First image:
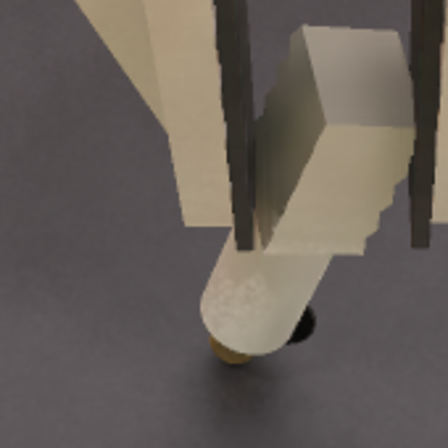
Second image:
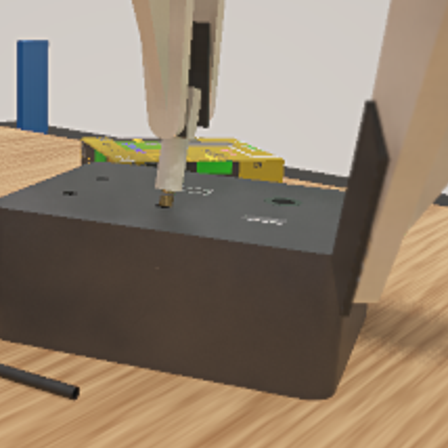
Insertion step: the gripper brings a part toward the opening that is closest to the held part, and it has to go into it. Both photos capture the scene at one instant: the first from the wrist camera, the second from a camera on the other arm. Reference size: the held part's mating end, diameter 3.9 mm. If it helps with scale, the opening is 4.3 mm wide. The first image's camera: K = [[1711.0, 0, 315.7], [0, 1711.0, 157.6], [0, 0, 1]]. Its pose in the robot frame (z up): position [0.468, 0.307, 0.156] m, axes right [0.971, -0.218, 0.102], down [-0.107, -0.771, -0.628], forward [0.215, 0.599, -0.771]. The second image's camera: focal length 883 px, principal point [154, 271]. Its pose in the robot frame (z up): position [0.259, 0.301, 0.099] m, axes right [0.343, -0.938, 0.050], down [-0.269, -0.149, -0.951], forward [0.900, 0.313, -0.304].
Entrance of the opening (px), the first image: [287, 319]
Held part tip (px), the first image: [232, 344]
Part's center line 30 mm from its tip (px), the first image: [348, 105]
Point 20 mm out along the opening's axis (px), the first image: [311, 167]
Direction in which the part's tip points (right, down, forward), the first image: [-0.29, 0.61, 0.74]
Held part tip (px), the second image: [165, 205]
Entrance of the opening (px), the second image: [163, 205]
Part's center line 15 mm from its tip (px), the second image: [173, 152]
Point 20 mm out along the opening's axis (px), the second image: [167, 136]
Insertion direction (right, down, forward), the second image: [-0.05, 0.95, 0.30]
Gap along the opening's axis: 1 mm
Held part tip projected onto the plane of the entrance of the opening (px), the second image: [165, 210]
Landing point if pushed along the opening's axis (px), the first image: [231, 353]
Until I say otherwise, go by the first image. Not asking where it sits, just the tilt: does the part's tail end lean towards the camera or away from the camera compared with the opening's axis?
Away
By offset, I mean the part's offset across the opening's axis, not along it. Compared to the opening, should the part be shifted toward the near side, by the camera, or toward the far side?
Toward the far side, 4 mm.
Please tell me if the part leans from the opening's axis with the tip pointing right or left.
Left
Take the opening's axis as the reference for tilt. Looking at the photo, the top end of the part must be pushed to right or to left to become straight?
left
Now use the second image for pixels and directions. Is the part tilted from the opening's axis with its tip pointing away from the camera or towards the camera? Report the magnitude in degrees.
Towards, 10 deg
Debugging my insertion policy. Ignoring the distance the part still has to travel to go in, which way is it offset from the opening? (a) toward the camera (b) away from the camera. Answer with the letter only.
a
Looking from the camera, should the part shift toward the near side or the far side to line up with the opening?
Far side
